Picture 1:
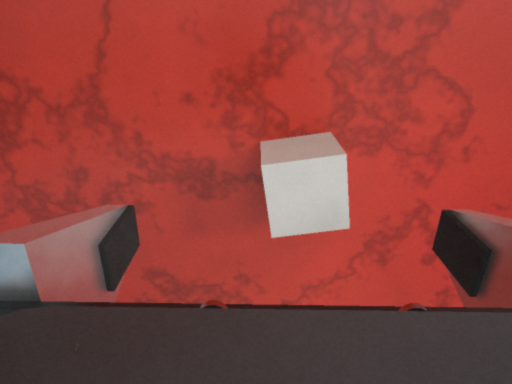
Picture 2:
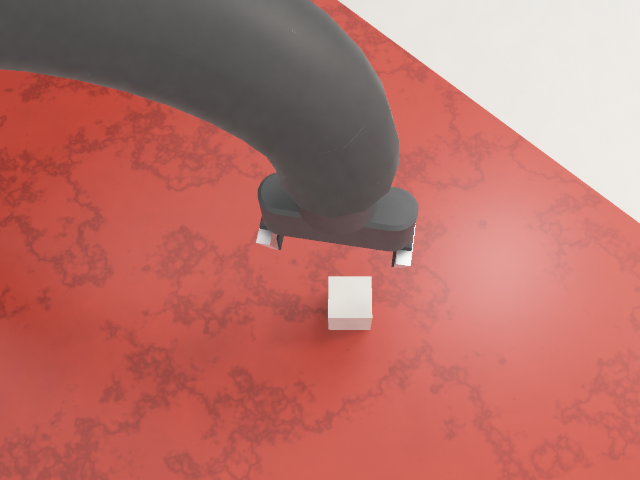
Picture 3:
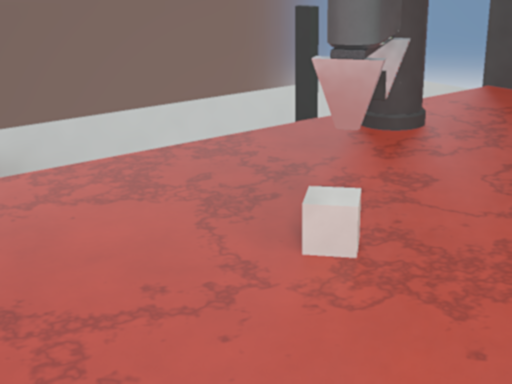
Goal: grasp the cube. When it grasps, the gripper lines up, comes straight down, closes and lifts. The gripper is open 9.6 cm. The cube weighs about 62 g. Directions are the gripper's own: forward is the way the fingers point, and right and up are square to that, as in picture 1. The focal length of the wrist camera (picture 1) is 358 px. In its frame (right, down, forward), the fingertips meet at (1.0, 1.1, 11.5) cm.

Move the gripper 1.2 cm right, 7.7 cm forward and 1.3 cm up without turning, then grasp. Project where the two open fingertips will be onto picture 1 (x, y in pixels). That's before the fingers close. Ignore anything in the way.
(206, 127) and (396, 129)

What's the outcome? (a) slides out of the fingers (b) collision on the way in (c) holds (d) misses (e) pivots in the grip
a

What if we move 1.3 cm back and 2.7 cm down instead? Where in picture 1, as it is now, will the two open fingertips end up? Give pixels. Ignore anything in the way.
(135, 321) and (436, 325)
